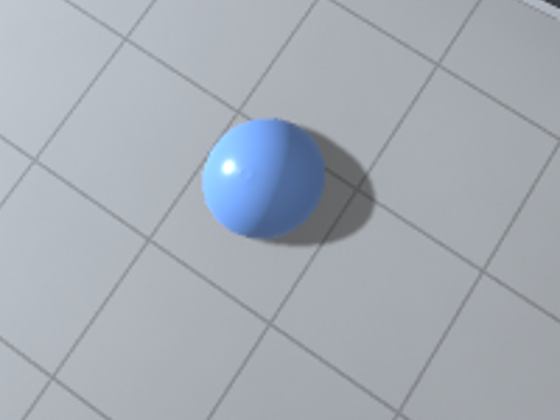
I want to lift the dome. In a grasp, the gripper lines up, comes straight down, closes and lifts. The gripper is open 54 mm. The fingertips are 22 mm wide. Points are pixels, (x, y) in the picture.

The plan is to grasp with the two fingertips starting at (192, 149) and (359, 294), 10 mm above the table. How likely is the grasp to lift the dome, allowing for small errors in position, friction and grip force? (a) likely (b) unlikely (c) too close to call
c
